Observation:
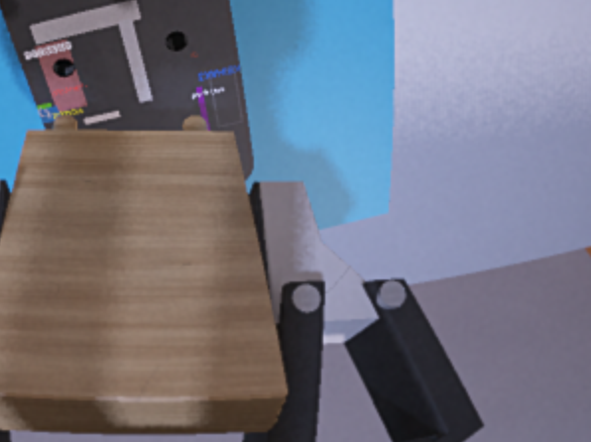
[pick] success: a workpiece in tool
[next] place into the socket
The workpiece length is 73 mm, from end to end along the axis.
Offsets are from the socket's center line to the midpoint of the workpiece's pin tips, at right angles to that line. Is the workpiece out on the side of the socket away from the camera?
Yes
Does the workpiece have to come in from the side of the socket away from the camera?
Yes
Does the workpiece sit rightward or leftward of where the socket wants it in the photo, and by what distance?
Rightward, 1.0 mm
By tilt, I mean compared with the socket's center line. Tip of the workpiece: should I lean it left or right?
Left.
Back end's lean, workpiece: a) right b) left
b
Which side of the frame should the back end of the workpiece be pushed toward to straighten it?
Right
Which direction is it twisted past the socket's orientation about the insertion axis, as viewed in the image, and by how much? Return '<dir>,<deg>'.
clockwise,14
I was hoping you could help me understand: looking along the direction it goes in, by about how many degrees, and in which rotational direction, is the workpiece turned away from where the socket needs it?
14° clockwise
